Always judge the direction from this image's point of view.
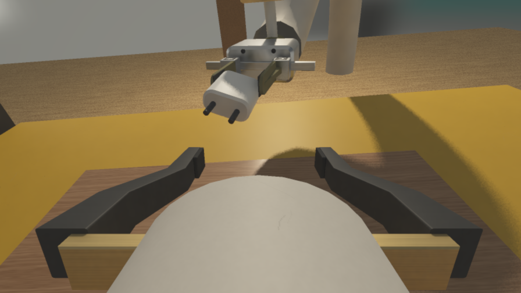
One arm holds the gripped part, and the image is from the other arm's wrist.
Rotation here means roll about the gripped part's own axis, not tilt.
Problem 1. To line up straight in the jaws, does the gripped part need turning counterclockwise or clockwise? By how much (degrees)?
Counterclockwise, 18°

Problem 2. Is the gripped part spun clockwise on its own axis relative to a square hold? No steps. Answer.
Yes
